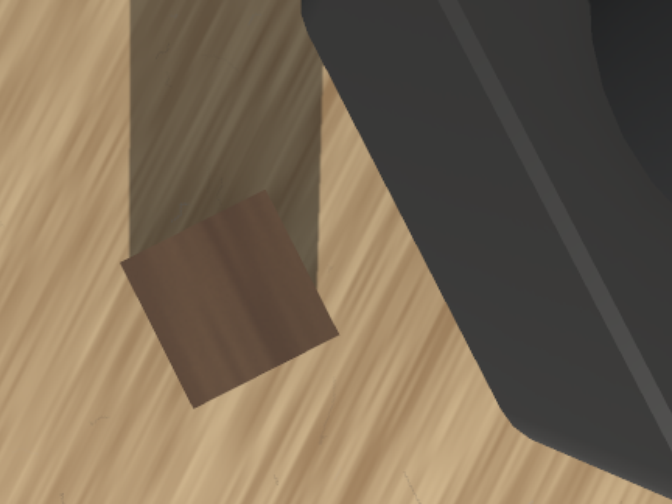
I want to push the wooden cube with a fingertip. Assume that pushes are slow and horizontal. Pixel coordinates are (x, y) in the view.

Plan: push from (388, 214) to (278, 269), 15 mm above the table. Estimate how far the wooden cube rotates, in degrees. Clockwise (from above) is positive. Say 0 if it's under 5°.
0
